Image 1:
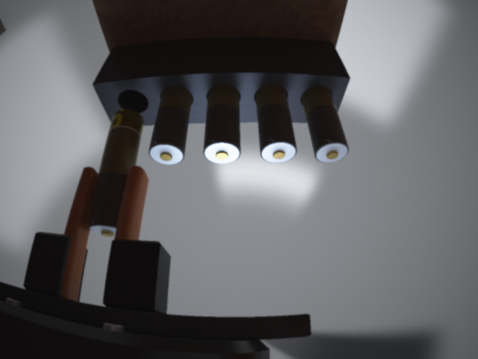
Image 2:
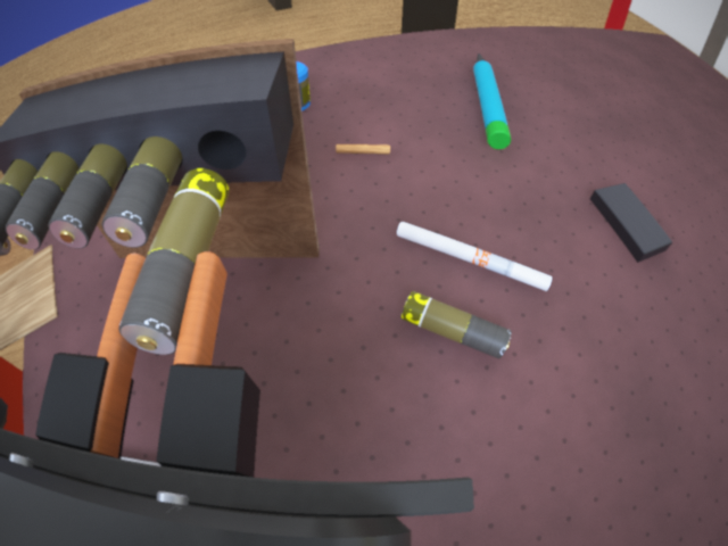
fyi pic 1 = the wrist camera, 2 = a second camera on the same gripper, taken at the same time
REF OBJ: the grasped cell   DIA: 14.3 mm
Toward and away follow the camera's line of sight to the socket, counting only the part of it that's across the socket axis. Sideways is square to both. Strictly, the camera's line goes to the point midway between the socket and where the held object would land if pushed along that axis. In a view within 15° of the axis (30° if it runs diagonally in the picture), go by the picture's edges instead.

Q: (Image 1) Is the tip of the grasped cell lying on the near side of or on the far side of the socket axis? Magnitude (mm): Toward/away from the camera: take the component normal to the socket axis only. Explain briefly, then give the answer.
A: Image 1: tip at (128, 119), socket at (132, 102)
Image 2: tip at (206, 187), socket at (221, 150)
Let g be the gap along the axis, d the offset away from image 1's camera, and s the offset to the right in image 1
s ≈ 0.6 mm
In image 1 it looks 7.7 mm out along the axis: 0.72 g + 0.7 d = 7.7
In image 2 it looks 11.4 mm out along the axis: 0.67 g - 0.74 d = 11.4
Solving: g = 13.7 mm, d = -3.0 mm
Answer: 3.0 mm to the near side

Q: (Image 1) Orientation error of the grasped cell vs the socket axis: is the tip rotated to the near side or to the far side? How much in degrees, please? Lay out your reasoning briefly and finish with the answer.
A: If it were straight, the grasped cell would be seen about 50° from end-on
It's seen about 52° from end-on
Its rear end leans 52 - 50 = 2° to the far side, so its tip points to the near side
Answer: 2° to the near side

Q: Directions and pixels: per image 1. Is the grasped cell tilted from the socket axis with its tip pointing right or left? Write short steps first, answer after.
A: Tip at (128, 119)
50 mm back along its center line: (107, 231)
If it were straight, that would be at (101, 228)
The difference has a component of 7.1 px right
At about 2.79 px/mm, that's 7.1 / 2.79 = 2.5 mm
Its rear end leans asin(2.5 / 50) = 3° that way, so its tip points left
Answer: Left
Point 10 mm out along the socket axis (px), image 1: (127, 117)
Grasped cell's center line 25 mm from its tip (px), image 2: (178, 252)
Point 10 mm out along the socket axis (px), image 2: (213, 172)
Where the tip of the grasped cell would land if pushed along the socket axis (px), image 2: (217, 156)
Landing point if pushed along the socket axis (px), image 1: (135, 98)
